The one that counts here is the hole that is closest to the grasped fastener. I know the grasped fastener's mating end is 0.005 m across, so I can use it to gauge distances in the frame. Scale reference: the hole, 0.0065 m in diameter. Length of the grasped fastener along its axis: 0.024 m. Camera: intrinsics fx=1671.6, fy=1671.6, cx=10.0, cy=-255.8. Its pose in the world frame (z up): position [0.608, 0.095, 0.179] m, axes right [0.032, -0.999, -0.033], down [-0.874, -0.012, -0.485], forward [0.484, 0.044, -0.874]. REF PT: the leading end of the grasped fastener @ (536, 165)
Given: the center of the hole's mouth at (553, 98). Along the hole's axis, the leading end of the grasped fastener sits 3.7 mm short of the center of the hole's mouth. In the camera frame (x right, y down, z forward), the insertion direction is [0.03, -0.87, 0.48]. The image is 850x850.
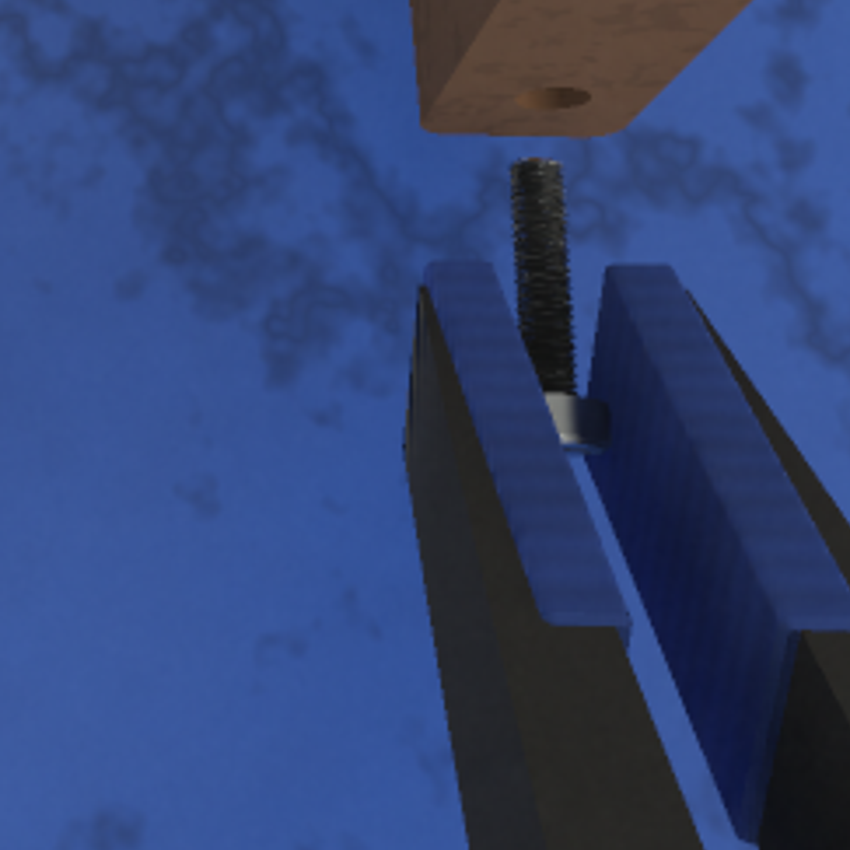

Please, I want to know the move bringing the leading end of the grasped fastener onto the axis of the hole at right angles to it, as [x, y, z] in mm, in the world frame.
[0.0, 0.0, 7.8]
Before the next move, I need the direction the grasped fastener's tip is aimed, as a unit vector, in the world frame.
[1.00, -0.06, 0.00]
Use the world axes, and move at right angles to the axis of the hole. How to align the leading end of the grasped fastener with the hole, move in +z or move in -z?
+z
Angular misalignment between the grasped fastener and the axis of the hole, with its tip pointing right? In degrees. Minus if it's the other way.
3
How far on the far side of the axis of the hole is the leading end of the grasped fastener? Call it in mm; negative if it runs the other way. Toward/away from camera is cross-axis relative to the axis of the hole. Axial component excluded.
7.6
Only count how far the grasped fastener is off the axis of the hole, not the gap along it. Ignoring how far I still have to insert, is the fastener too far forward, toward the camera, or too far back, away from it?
It's too far back.
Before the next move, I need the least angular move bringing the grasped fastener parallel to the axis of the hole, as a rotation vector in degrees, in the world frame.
[0, 0, 4]
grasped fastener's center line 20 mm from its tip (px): (549, 398)
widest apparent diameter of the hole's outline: 77 px
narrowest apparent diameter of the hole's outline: 22 px
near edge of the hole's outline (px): (551, 87)
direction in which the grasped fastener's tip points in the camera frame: [0.09, -0.87, 0.48]
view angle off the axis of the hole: 73°
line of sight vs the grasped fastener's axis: 74°
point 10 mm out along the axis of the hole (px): (567, 214)
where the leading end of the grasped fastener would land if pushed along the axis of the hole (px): (531, 124)
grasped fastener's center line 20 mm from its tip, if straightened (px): (564, 399)
